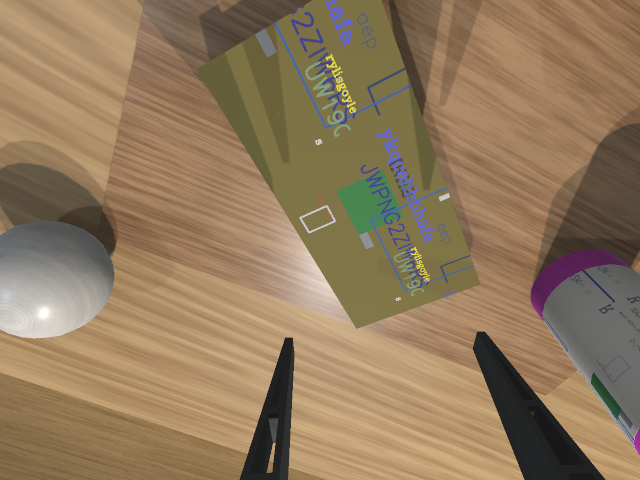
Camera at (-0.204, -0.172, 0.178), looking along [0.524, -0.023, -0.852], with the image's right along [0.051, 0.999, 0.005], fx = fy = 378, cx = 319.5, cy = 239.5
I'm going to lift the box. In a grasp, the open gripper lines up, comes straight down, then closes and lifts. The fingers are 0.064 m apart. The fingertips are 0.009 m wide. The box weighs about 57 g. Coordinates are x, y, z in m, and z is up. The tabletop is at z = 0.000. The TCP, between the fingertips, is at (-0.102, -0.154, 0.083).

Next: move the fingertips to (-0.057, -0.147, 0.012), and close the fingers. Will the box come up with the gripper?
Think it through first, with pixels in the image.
Open fingertips: (318, 305) and (429, 301)
Their height above the table: 0.012 m
Way in: clear.
The fingers overlap it by 0.009 m from their tips.
They meet a corner or a slope.
That's too steep for friction to hold.
Answer: No.

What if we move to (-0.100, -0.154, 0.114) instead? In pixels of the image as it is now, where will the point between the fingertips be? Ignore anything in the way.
(399, 428)

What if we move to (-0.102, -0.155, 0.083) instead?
(379, 343)

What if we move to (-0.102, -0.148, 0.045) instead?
(382, 277)

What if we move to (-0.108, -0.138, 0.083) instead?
(428, 329)
